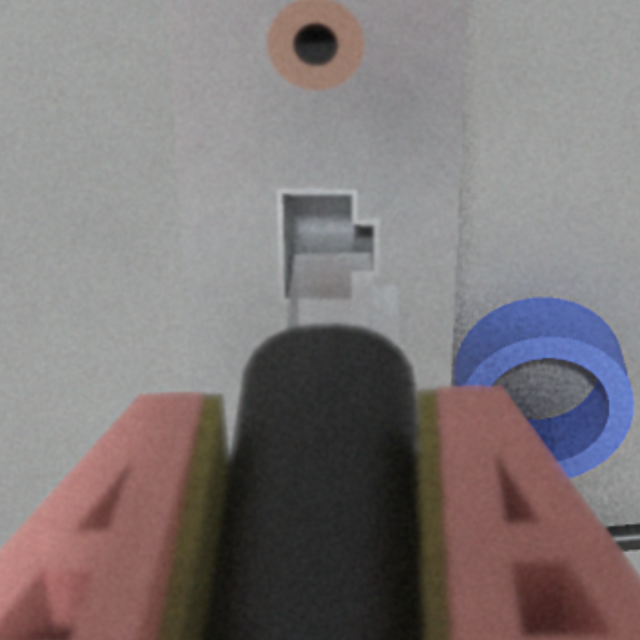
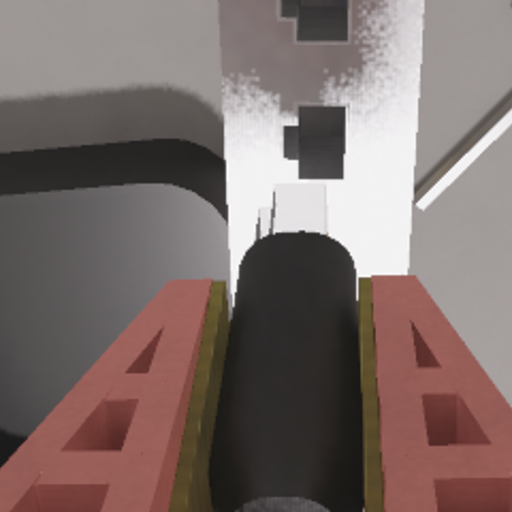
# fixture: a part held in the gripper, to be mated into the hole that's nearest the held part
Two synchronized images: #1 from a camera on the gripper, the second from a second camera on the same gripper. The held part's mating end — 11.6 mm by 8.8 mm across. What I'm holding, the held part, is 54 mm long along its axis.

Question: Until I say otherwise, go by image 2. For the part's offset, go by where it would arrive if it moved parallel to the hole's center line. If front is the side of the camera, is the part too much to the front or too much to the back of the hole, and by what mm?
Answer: Too much to the back, 3 mm.

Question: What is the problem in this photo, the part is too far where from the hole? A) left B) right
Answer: A

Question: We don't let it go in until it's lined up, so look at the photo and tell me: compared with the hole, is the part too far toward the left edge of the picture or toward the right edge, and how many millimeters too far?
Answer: Toward the left edge, 2 mm

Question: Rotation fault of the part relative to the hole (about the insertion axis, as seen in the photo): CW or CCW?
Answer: CCW
